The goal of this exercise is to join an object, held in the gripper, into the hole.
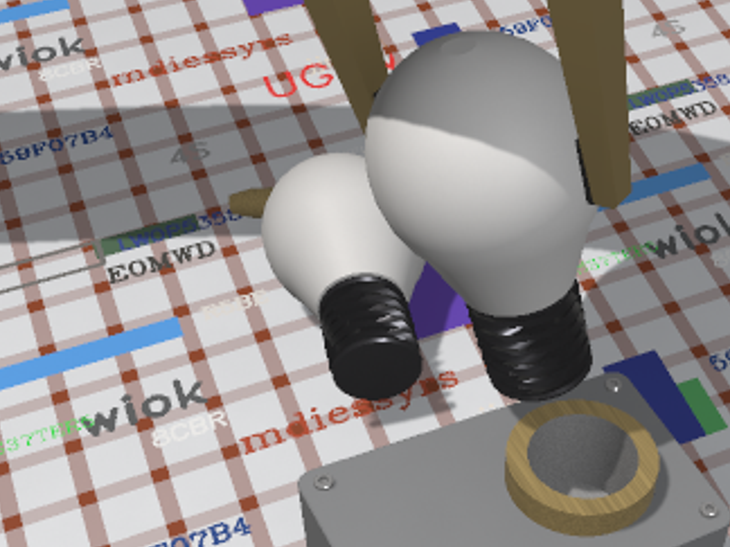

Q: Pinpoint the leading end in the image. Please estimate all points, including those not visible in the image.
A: [541, 367]
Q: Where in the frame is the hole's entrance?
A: [583, 455]
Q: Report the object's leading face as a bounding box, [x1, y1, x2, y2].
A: [492, 335, 589, 401]
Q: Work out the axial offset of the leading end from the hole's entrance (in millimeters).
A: 12.2 mm
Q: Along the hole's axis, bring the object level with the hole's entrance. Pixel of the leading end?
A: [538, 403]
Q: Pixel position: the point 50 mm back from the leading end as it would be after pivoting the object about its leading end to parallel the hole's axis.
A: [556, 193]
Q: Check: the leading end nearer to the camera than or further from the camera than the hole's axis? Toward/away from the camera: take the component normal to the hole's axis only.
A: Further
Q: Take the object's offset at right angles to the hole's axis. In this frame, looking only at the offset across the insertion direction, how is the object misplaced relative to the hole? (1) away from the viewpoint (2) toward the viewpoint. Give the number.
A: 1
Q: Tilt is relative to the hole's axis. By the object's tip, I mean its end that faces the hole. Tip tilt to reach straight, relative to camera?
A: 3° away from the camera.
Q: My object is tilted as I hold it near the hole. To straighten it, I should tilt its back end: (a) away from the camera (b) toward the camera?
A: b
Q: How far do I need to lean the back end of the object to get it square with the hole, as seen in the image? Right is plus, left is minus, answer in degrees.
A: 15°
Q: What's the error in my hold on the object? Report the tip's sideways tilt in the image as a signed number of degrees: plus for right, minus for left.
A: 15°
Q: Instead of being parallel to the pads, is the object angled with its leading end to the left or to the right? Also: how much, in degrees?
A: 0 deg
